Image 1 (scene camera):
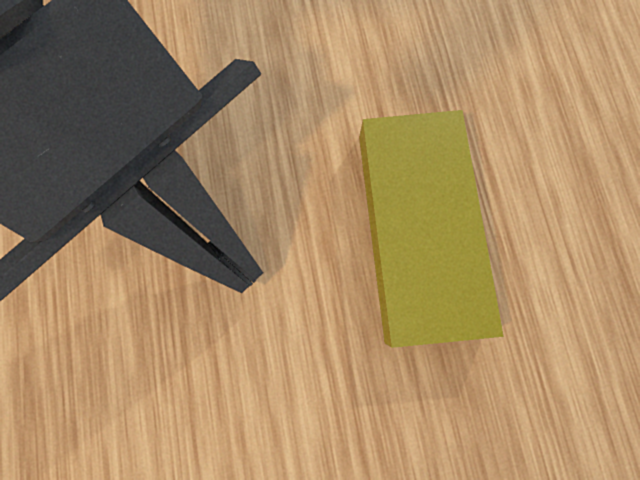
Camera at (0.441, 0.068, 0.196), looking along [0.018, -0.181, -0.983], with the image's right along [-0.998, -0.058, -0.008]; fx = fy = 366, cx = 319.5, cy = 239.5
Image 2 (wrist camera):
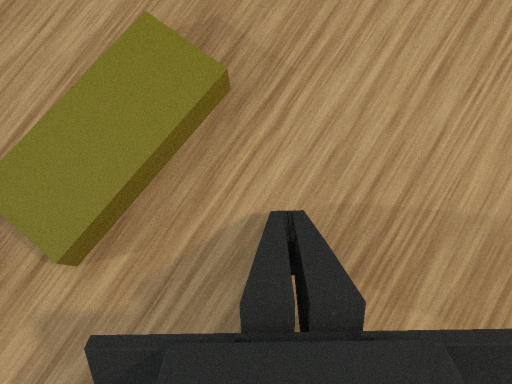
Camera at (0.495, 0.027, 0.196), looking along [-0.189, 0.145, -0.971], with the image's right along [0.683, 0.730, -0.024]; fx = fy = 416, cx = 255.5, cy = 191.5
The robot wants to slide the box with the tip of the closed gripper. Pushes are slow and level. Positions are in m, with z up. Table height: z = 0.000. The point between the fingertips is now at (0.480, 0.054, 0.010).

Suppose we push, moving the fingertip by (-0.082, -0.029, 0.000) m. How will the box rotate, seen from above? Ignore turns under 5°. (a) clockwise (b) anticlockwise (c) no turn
c

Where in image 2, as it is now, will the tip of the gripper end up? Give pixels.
(124, 144)

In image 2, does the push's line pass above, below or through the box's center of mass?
Through it

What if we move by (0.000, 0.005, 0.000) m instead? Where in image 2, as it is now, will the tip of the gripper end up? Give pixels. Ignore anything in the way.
(295, 218)

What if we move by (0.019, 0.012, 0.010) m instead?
(338, 235)

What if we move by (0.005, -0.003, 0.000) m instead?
(289, 239)

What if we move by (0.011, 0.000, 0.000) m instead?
(303, 244)
